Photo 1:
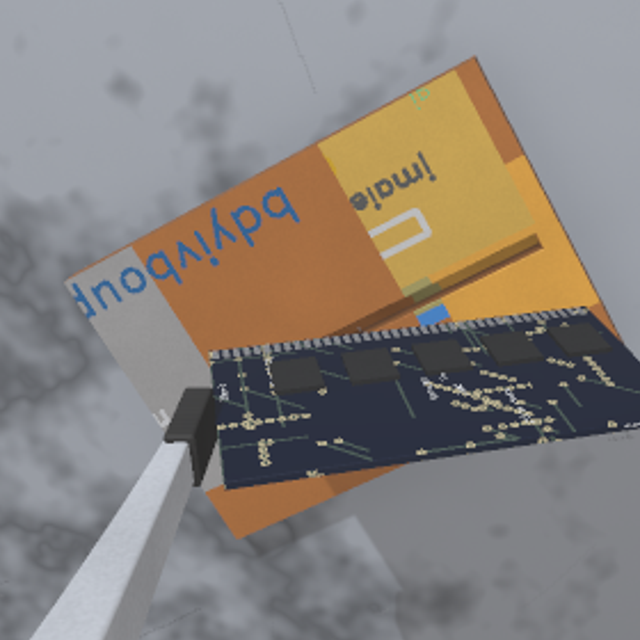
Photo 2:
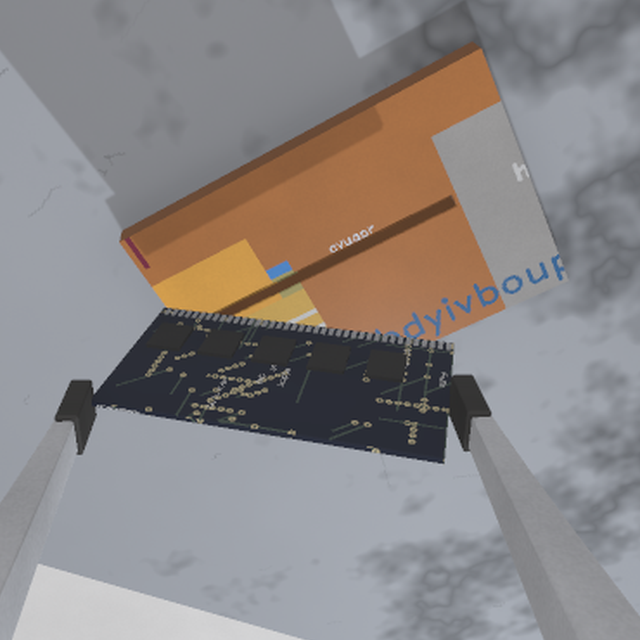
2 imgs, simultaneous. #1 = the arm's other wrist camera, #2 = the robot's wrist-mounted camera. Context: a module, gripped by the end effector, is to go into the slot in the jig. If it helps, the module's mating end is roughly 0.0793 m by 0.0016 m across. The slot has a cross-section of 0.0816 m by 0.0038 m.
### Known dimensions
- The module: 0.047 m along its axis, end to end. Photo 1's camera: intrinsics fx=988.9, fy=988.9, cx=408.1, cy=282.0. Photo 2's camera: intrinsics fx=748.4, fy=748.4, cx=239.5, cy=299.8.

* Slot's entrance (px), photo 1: [378, 320]
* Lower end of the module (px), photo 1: [404, 331]
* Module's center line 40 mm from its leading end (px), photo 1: [457, 429]
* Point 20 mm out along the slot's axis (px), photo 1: [367, 354]
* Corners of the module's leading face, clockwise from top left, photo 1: [217, 349], [577, 306], [576, 313], [218, 357]
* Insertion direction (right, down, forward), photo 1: [0.09, -0.33, 0.94]
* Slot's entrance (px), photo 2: [322, 265]
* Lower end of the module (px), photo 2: [302, 326]
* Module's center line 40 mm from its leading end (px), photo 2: [263, 412]
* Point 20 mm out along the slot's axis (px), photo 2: [331, 301]
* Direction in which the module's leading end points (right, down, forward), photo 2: [0.28, -0.45, 0.85]
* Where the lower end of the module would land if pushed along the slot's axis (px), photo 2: [294, 285]
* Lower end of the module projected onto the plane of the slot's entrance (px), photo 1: [413, 294]

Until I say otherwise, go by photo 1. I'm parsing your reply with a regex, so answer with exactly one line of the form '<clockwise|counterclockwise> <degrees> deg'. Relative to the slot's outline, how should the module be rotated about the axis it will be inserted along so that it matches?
counterclockwise 27 deg

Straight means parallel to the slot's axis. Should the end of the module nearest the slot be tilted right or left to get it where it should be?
right

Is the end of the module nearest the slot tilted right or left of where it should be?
left

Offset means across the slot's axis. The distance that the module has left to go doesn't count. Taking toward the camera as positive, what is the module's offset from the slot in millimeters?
8 mm

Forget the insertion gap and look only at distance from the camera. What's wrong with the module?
Too close to the camera.
